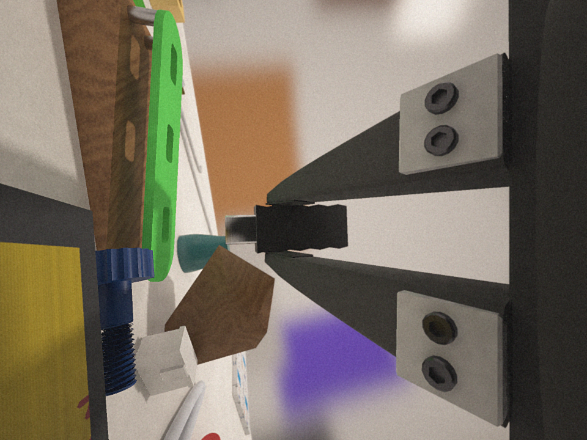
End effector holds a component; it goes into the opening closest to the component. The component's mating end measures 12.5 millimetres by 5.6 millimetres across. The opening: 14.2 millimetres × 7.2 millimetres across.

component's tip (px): [225, 230]
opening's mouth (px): [165, 225]
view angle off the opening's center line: 72°
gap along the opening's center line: 21 mm
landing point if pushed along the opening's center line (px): [171, 228]
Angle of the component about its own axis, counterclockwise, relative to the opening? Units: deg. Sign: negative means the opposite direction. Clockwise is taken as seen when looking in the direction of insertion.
0
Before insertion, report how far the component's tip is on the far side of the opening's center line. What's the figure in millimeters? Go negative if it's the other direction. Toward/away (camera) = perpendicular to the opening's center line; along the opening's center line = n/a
7
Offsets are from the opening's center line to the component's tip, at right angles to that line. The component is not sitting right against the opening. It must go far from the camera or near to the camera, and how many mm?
Near to the camera, by 7 mm.
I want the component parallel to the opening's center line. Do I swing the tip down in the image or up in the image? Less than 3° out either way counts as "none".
up
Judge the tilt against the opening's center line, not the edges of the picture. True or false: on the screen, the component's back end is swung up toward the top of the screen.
True
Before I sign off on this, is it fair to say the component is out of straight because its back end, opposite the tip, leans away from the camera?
Yes
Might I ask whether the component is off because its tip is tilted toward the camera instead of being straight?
Yes
